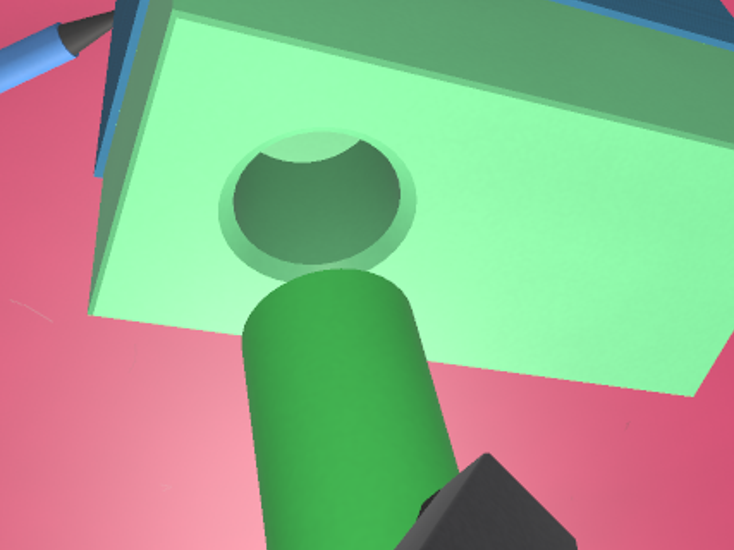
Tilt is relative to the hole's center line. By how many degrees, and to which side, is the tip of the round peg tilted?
3° to the left
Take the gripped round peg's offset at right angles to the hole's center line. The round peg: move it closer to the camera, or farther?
Farther
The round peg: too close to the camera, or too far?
Too close
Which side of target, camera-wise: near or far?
Near.
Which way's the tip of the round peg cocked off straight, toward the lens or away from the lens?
Toward
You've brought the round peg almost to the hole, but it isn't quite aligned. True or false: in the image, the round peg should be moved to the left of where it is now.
False
